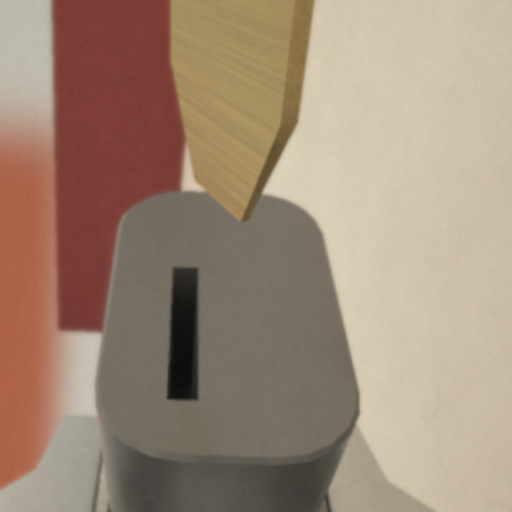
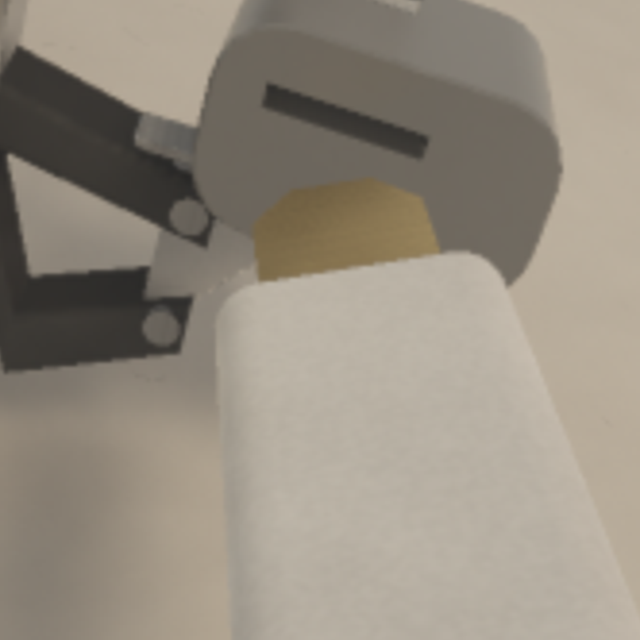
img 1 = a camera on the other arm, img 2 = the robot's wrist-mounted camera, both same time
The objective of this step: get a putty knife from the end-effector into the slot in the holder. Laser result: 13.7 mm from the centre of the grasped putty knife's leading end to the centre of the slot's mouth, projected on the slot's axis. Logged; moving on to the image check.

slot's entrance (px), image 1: (184, 326)
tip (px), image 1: (219, 199)
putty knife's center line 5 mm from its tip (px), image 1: (223, 132)
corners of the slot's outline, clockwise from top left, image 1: (172, 266), (198, 267), (198, 400), (166, 399)
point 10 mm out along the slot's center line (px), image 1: (187, 238)
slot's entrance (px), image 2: (345, 122)
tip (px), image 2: (331, 186)
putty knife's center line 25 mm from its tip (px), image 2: (354, 290)
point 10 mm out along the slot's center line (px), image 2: (340, 152)
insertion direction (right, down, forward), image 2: [0.01, -0.58, 0.82]
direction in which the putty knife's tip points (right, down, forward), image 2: [-0.13, -0.59, 0.79]
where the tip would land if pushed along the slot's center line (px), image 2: (339, 143)
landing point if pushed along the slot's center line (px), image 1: (208, 327)
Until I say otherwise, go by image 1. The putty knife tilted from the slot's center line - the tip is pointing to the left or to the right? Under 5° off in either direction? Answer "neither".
neither
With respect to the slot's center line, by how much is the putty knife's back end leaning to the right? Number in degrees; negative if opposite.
-1.3
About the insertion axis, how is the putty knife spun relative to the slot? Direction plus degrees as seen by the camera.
CCW 24.8°
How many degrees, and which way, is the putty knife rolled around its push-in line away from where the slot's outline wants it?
24.8° counterclockwise.
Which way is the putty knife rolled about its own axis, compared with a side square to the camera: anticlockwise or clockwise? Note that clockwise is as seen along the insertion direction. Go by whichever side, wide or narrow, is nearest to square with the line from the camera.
anticlockwise
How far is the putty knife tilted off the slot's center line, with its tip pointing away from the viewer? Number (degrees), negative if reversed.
-8.1
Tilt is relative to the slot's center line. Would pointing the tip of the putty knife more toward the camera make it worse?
Yes
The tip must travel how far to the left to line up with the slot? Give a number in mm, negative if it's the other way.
2
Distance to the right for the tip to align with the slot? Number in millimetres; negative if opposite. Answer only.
-2
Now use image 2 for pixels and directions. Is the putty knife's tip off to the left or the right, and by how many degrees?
The left, 8.2°
